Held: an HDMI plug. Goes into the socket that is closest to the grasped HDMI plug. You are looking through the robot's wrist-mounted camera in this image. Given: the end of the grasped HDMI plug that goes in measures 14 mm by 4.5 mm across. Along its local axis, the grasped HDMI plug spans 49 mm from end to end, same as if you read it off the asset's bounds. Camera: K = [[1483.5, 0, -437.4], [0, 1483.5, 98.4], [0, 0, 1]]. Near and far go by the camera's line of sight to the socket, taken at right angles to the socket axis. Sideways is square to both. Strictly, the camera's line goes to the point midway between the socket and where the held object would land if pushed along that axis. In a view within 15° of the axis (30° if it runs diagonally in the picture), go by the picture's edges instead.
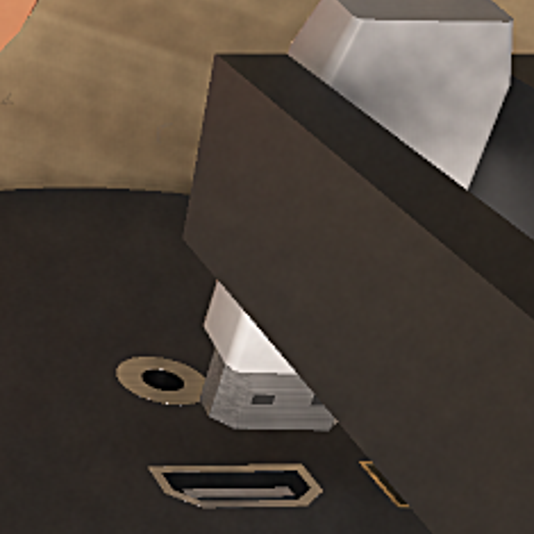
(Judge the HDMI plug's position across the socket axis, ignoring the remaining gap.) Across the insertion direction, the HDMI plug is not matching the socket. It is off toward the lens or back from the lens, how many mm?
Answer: Back from the lens, 6 mm.
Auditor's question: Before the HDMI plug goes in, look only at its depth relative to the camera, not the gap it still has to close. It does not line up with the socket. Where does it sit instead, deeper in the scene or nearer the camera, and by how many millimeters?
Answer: Deeper in the scene, 6 mm
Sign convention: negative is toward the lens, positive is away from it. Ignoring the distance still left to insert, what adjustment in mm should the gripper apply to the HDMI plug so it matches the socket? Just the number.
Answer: -6
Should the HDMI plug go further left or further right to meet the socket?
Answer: left
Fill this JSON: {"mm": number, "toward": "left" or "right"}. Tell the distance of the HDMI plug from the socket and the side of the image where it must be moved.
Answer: {"mm": 2, "toward": "left"}
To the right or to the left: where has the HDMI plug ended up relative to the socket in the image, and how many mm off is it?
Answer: To the right, 2 mm
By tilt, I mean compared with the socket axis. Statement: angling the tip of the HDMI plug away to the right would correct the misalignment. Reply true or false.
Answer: true
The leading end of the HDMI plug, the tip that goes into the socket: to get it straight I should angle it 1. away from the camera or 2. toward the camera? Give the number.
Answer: 2
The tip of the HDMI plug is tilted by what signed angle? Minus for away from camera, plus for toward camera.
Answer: -8°
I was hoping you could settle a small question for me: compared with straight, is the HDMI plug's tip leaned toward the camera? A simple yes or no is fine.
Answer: No
